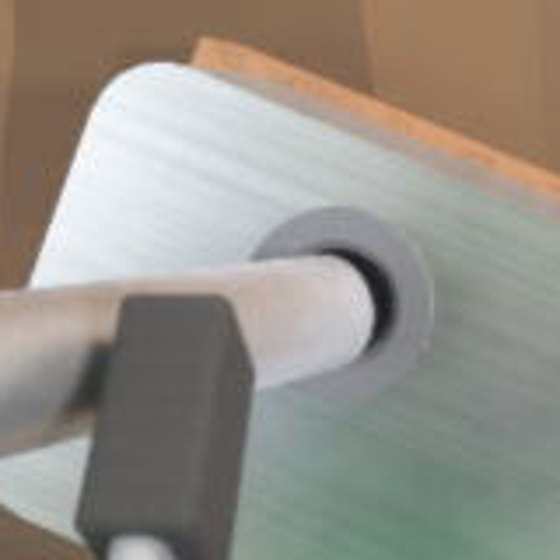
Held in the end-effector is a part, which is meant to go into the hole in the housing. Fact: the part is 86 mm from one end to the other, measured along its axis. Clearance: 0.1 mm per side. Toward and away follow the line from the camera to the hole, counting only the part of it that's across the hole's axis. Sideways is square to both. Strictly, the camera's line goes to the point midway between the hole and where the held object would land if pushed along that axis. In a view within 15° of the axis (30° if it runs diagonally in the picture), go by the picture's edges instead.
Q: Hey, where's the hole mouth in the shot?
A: (334, 305)

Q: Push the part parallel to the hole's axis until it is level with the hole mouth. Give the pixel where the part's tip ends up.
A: (334, 305)

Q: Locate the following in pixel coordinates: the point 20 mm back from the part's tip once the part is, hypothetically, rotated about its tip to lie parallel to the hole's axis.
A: (270, 344)

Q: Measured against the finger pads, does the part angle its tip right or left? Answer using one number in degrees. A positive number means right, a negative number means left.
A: 24.1

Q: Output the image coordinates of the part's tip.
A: (322, 312)

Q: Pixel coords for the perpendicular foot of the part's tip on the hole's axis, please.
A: (323, 312)

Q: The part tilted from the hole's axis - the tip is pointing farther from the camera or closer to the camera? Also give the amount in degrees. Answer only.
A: 15.7 deg closer

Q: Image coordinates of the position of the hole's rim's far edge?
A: (287, 333)

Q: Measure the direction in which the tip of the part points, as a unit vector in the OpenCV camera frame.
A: [0.42, -0.06, 0.91]

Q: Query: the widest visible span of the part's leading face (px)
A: 115

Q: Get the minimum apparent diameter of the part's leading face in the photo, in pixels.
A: 97

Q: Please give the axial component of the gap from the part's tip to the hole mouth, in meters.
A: 0.0054

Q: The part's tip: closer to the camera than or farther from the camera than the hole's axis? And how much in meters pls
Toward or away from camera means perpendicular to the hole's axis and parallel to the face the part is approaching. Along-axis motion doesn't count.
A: 0.0000 m

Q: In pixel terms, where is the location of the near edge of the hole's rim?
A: (382, 276)

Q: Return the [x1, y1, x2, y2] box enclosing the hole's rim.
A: [279, 249, 390, 361]
